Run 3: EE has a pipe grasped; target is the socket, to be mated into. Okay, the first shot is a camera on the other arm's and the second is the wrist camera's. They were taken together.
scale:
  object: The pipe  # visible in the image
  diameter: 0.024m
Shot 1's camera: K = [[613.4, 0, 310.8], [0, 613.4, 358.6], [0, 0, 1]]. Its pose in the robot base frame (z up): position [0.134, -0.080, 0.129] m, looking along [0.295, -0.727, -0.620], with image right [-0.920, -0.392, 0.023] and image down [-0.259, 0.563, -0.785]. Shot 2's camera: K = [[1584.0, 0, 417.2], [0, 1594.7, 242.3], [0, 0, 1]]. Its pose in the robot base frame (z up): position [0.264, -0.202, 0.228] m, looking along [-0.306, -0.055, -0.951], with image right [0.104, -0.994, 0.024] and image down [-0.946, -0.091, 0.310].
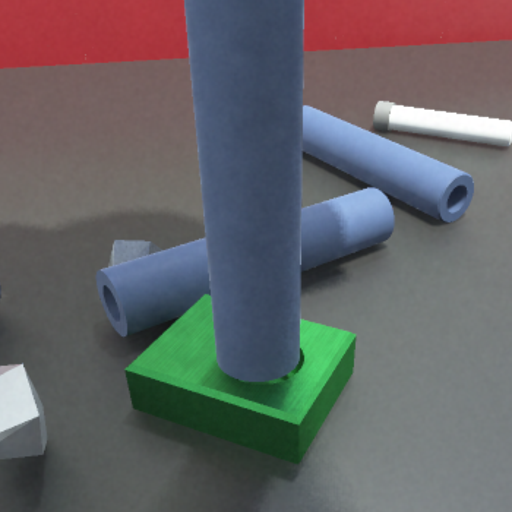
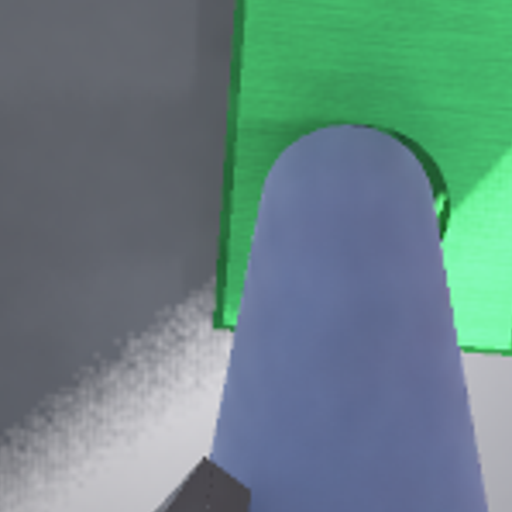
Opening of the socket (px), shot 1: [263, 357]
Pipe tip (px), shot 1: [258, 355]
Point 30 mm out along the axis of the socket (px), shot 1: [260, 268]
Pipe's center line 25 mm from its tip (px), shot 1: [255, 280]
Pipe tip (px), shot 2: [347, 210]
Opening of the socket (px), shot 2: [363, 209]
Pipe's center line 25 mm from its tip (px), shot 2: [346, 268]
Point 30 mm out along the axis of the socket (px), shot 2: [361, 281]
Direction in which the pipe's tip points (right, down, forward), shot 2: [-0.04, -0.30, 0.95]
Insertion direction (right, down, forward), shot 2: [-0.02, -0.31, 0.95]
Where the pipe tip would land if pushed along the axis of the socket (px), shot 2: [347, 205]
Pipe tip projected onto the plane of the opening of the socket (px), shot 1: [258, 361]
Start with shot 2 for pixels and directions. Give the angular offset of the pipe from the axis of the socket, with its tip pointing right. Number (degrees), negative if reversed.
-1
